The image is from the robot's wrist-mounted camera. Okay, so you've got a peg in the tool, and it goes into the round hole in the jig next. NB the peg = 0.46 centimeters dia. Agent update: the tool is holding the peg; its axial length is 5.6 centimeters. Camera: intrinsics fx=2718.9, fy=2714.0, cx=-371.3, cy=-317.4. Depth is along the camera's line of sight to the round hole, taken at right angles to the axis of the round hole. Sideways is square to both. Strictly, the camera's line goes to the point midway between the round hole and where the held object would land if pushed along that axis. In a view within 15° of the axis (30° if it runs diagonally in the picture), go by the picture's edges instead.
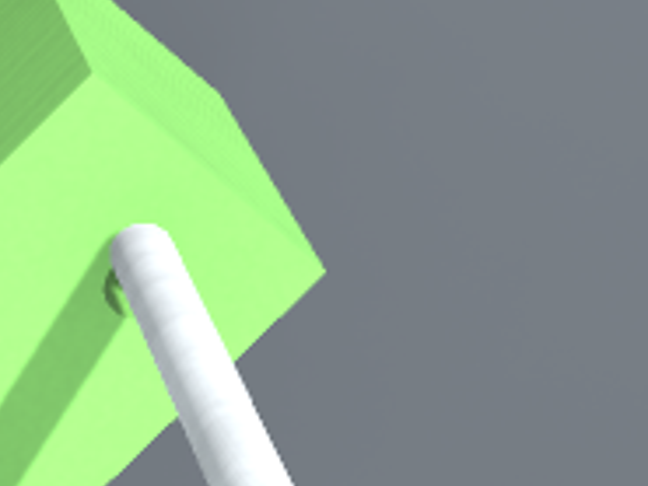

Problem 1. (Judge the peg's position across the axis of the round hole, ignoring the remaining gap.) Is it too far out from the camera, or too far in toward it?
Too far in toward the camera, 3.1 mm.
